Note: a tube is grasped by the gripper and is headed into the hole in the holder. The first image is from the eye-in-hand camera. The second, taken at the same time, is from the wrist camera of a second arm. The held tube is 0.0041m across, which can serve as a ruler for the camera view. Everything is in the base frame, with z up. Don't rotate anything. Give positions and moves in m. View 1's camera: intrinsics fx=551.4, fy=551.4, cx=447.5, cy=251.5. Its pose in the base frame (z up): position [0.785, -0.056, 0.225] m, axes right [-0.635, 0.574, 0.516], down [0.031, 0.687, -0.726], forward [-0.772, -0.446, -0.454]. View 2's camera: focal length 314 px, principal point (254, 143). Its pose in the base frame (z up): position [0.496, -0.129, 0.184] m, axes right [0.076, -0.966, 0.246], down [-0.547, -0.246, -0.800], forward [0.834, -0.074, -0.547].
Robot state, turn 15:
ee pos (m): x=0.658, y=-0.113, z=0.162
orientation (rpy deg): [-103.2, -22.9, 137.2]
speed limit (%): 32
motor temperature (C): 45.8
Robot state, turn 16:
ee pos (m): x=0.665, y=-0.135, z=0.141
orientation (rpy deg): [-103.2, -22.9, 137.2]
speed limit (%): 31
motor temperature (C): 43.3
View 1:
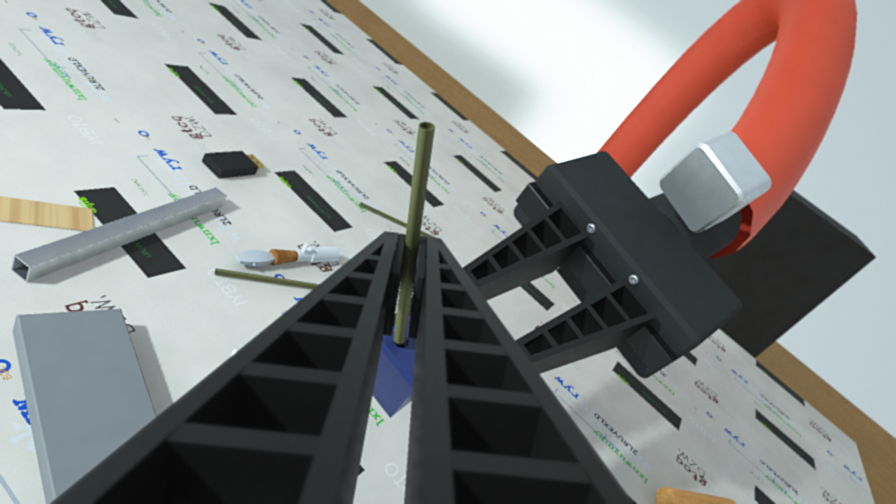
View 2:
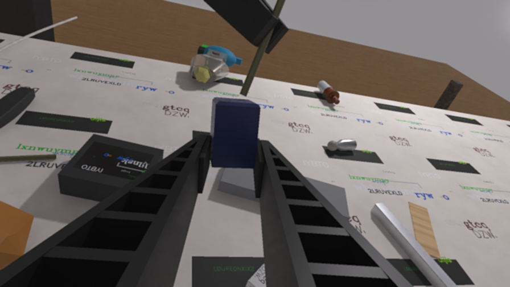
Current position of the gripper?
x=0.665, y=-0.135, z=0.141
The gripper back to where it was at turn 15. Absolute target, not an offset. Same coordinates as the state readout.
x=0.658, y=-0.113, z=0.162
